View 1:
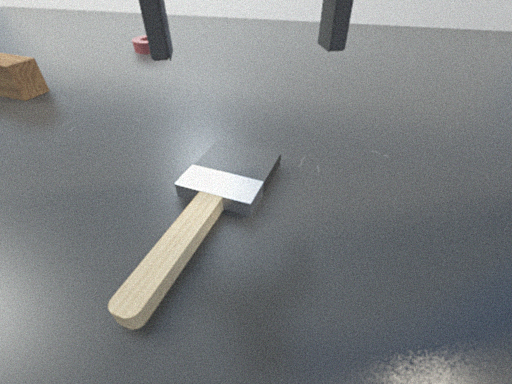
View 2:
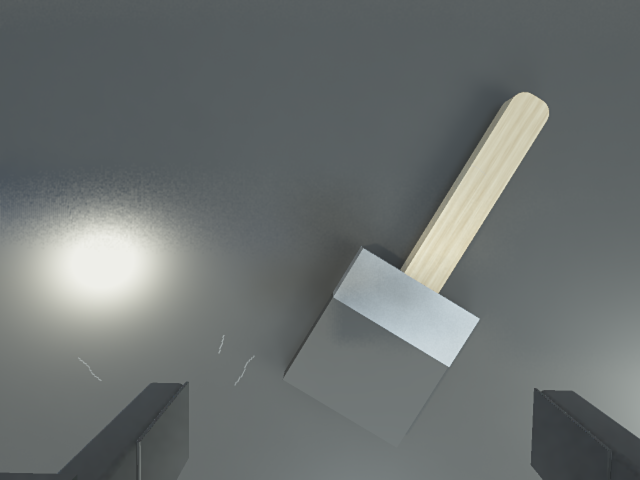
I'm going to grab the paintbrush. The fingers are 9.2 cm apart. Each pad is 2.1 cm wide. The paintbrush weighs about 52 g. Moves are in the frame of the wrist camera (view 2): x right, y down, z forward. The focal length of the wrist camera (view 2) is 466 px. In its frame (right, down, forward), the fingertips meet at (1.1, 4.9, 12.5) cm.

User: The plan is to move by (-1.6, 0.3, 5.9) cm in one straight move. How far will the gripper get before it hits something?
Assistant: All the way
